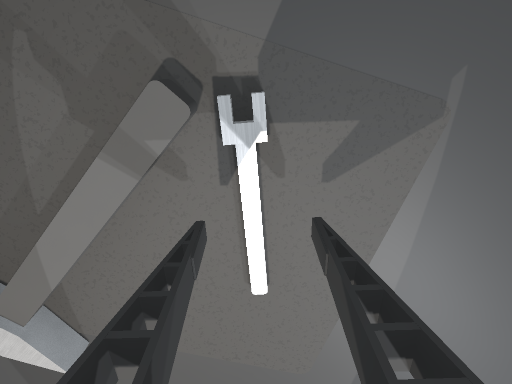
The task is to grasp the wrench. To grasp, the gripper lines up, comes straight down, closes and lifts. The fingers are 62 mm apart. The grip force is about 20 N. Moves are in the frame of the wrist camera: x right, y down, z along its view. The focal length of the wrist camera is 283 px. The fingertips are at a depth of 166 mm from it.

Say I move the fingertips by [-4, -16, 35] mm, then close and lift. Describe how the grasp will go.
It's held firmly, and lifts cleanly.
